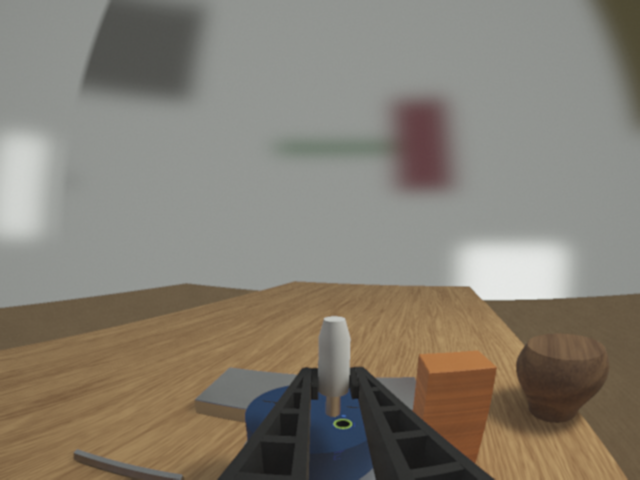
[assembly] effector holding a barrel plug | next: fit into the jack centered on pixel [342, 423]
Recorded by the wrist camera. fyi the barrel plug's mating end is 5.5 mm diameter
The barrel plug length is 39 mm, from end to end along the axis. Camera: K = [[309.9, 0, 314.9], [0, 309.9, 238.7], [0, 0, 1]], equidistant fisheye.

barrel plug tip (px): (332, 414)
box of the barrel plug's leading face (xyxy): [327, 412, 337, 417]
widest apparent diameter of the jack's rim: 15 px
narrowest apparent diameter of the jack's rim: 8 px
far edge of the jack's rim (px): (342, 420)
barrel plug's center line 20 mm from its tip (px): (333, 368)
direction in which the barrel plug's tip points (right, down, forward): [0.00, 1.00, -0.01]
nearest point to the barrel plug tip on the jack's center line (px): (343, 403)

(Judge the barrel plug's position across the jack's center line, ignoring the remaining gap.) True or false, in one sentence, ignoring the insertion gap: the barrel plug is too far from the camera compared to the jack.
False, it is not too far from the camera.

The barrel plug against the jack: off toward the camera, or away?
toward the camera
